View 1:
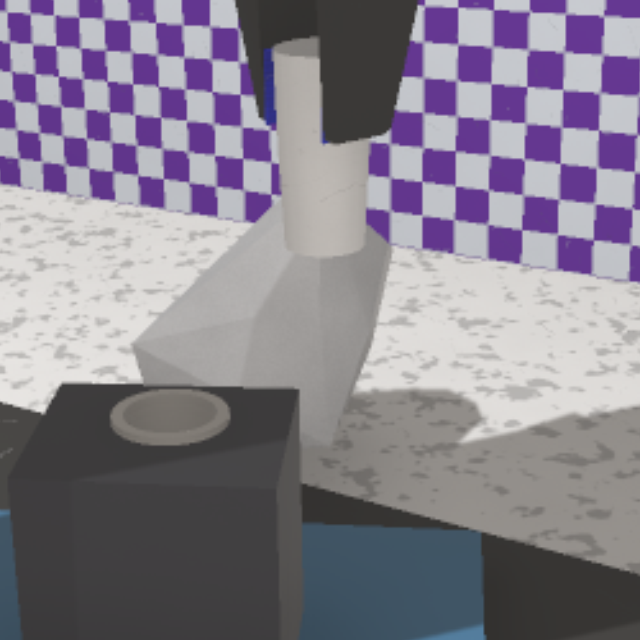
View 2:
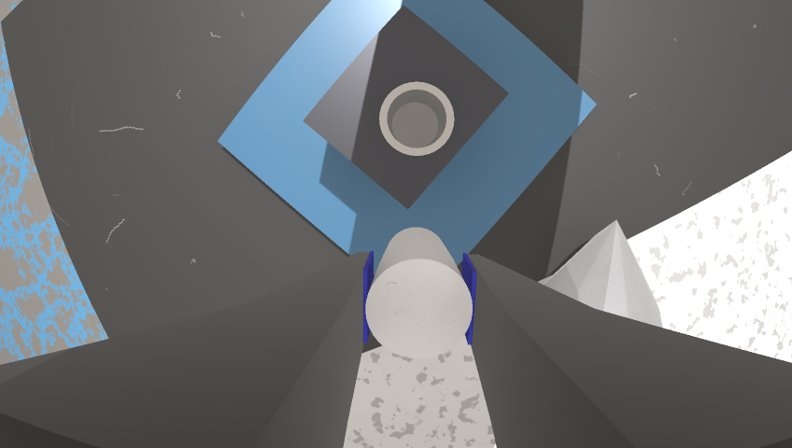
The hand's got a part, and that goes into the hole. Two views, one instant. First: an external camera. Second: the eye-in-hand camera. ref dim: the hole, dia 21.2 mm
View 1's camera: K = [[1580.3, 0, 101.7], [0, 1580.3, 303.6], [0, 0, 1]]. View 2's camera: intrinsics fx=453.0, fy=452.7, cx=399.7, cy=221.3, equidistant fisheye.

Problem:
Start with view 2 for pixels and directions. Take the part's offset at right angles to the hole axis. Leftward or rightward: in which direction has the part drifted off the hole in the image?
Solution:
Leftward

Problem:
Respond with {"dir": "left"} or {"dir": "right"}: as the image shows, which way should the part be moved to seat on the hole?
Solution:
{"dir": "right"}

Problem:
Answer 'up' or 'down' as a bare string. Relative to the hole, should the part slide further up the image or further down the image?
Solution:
up
